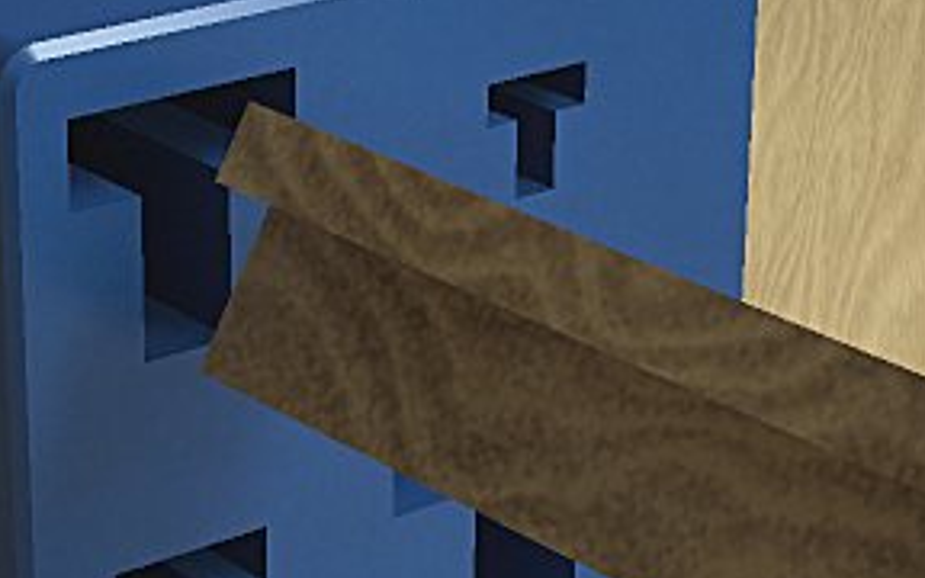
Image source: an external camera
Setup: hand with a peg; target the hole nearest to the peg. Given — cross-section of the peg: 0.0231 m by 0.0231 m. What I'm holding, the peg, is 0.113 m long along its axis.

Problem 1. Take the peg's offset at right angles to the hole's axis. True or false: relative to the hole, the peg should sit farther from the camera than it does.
False
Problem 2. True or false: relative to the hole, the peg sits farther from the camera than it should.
True
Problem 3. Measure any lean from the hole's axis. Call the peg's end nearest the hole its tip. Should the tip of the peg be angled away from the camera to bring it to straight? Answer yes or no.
yes
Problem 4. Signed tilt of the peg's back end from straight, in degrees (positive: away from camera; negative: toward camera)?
+6.3°
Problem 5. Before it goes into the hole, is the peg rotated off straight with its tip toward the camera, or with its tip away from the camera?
It's rotated with its tip toward the camera.
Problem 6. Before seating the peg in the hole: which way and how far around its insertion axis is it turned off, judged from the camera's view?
clockwise 30.0°
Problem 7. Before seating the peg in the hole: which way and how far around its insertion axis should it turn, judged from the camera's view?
counterclockwise 30.0°
